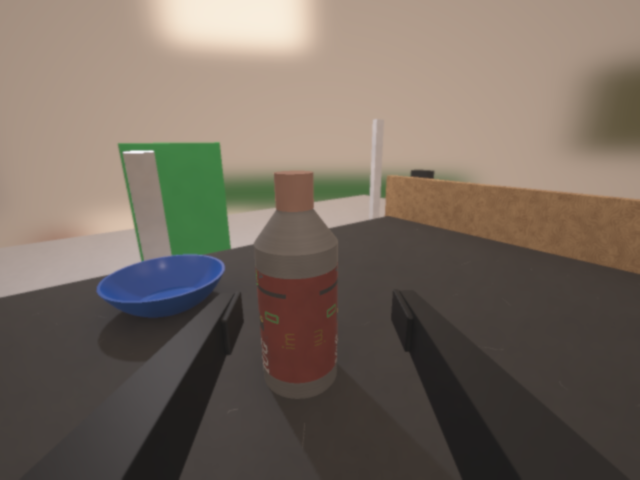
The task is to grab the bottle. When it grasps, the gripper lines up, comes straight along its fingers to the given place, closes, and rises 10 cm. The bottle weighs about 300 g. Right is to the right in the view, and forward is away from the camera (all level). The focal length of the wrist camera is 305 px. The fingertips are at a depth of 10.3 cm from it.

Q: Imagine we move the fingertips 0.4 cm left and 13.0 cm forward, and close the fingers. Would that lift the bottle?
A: No

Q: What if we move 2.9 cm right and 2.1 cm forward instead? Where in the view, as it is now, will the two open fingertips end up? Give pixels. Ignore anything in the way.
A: [327, 279] and [452, 277]

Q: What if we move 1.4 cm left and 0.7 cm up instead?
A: [197, 288] and [349, 285]
